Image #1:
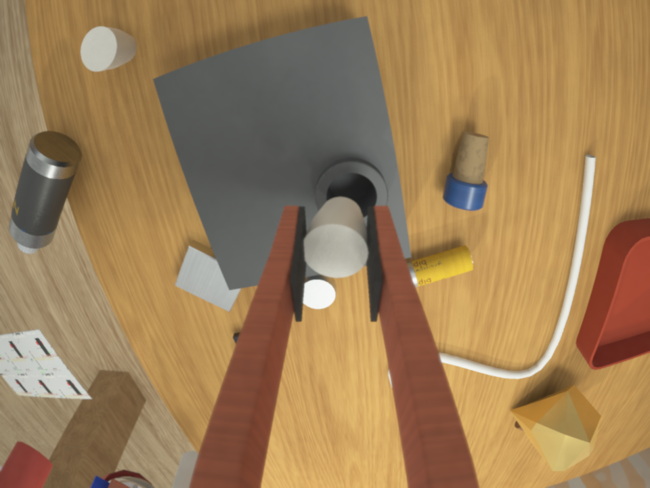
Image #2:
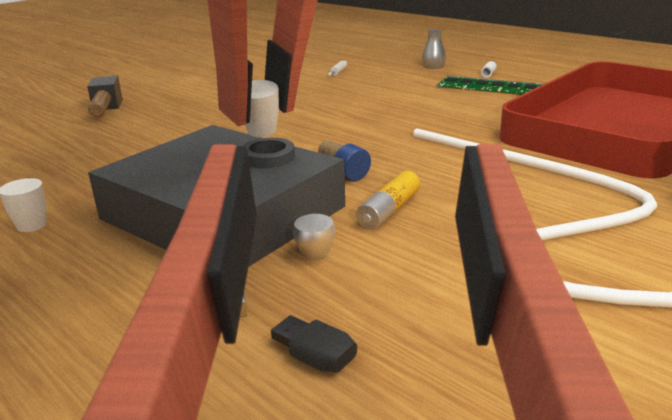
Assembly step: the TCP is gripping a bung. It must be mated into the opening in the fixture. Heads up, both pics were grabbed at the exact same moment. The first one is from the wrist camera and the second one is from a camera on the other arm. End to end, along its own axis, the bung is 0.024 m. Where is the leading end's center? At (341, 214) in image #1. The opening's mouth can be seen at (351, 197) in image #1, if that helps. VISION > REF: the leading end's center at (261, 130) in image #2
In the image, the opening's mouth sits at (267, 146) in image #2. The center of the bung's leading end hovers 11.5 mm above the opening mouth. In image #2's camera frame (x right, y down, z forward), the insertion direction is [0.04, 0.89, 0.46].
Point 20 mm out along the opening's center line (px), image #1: (353, 217)
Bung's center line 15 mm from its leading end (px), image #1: (337, 237)
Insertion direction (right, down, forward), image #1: [0.03, -0.46, 0.89]
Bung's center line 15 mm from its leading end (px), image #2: (258, 104)
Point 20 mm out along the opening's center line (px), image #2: (264, 111)
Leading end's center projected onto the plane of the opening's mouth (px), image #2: (263, 150)
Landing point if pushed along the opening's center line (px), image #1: (340, 203)

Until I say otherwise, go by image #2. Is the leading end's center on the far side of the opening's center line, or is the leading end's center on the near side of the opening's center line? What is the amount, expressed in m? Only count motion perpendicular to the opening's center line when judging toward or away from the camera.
0.0046 m to the near side

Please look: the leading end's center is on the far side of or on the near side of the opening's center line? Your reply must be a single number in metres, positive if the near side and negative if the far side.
+0.0046

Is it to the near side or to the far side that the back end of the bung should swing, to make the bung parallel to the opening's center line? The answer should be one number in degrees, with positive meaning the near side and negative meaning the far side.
-9

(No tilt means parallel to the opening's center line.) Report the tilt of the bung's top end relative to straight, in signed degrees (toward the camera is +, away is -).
+9°

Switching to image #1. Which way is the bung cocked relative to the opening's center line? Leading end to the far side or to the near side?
Near side

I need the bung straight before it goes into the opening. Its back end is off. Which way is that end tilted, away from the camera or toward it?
Away from the camera.
